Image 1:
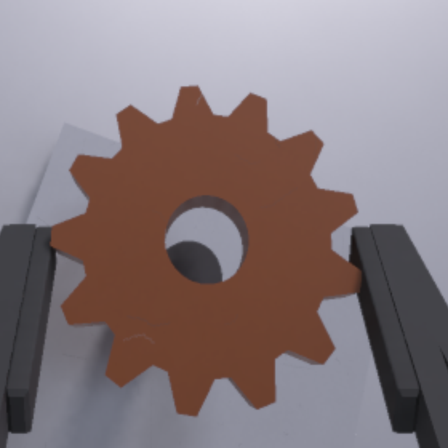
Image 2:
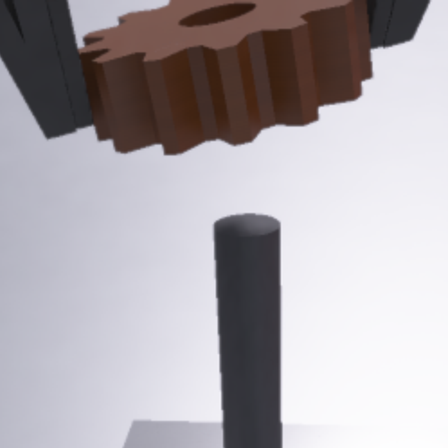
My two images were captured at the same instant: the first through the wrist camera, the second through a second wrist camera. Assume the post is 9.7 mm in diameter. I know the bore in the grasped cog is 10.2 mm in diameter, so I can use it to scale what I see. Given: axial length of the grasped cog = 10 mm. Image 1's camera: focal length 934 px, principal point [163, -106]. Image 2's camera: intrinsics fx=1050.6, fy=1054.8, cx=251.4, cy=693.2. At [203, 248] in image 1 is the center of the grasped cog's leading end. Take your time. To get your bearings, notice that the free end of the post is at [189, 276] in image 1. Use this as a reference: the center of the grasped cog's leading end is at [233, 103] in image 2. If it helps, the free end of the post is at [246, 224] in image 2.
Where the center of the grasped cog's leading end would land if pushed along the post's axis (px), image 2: [236, 219]
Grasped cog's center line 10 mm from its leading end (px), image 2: [217, 18]
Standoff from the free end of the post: 15 mm
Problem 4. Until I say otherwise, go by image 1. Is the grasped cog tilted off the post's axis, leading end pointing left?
No
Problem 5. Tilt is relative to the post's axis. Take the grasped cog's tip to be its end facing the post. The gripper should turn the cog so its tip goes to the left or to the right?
So the tip goes to the left.
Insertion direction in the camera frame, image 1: [-0.16, 0.43, 0.89]
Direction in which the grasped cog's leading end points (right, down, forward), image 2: [0.18, 0.72, 0.67]
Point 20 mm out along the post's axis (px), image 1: [218, 265]
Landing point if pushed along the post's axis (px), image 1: [183, 257]
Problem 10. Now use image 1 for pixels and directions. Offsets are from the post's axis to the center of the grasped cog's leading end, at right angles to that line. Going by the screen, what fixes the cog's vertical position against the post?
Bring it lower
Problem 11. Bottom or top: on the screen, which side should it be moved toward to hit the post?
bottom
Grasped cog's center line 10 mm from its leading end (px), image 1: [206, 239]
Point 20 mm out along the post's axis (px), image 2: [242, 64]
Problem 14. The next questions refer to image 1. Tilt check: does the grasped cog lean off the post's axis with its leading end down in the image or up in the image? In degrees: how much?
Down, 1°
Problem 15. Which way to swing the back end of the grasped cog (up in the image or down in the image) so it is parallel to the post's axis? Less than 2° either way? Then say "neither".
neither
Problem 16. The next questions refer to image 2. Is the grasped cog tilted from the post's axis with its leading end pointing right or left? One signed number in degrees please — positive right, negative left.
9
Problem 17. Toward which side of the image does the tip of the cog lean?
Right
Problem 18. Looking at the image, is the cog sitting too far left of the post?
Yes
